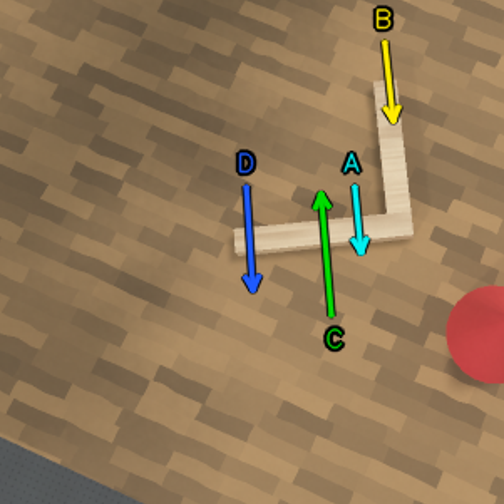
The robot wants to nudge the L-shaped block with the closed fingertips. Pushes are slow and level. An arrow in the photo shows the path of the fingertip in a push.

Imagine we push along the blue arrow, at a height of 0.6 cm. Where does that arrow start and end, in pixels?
From [246, 186] to [252, 290]

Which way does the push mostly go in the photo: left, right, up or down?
down

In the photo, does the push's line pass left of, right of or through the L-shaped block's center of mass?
Left of it

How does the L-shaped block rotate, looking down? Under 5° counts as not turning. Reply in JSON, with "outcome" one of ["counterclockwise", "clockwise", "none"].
{"outcome": "counterclockwise"}
